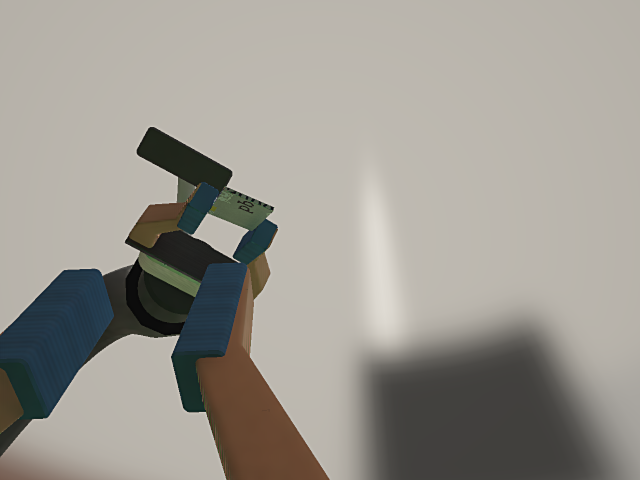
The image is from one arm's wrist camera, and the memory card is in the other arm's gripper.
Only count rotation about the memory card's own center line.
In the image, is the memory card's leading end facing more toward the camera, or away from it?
toward
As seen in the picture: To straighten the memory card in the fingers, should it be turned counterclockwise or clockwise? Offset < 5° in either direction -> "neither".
clockwise
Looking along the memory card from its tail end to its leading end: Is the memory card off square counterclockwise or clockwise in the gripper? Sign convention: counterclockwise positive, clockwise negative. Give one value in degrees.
-9.0
